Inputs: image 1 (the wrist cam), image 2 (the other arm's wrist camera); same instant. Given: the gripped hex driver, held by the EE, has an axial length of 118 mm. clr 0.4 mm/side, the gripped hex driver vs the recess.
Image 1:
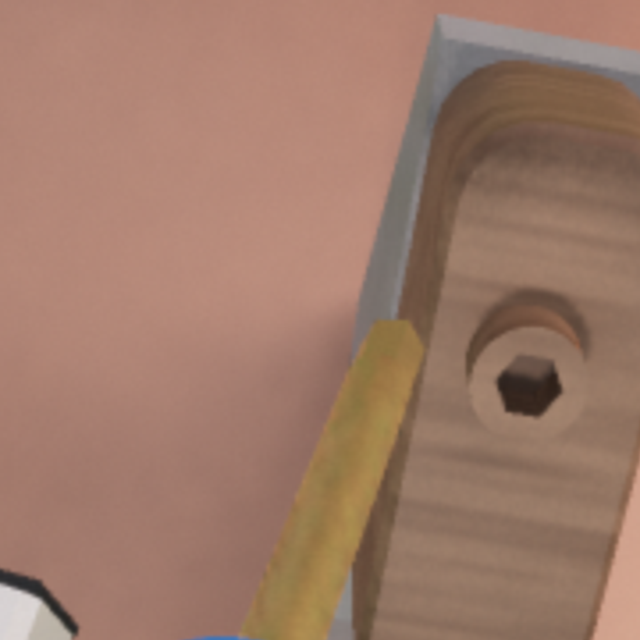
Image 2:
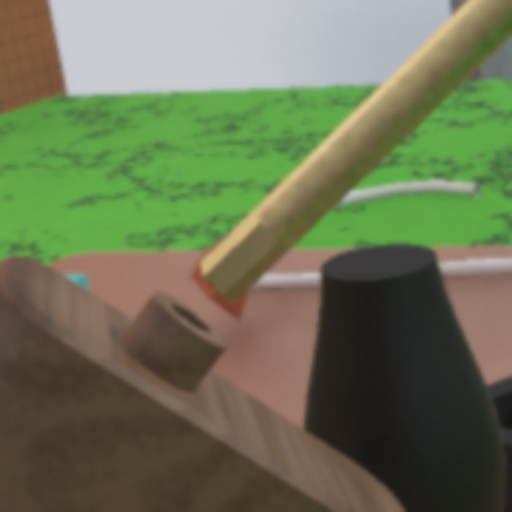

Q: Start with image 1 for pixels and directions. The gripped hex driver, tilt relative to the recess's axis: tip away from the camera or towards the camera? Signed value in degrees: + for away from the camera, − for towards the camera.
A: -3
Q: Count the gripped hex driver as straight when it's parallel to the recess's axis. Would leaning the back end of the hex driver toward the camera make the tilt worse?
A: No
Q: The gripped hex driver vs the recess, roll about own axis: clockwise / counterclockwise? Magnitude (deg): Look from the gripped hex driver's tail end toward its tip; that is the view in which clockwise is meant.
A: 10 degrees counterclockwise
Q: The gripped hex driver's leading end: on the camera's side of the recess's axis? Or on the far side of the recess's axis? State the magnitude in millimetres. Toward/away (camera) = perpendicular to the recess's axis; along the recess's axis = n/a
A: 9.7 mm to the camera's side
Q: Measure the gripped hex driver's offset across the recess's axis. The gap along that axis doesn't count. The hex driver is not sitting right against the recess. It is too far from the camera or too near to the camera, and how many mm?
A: Too near to the camera, by 9.7 mm.
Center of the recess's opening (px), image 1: (529, 386)
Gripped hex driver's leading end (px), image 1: (393, 345)
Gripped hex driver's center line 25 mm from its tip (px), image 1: (352, 453)
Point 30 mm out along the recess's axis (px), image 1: (555, 489)
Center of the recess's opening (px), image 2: (191, 318)
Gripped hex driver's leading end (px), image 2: (216, 284)
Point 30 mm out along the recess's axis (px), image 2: (324, 139)
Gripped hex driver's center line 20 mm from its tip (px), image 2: (333, 171)
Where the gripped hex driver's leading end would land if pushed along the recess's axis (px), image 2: (176, 338)
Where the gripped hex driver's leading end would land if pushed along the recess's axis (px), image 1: (391, 320)
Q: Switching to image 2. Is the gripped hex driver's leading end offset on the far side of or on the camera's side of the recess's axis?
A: Camera's side
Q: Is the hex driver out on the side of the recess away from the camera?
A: No
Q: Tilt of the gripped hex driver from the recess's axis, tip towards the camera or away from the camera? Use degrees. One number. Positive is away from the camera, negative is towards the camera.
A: 7
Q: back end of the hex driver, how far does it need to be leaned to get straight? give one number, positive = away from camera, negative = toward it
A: +7°
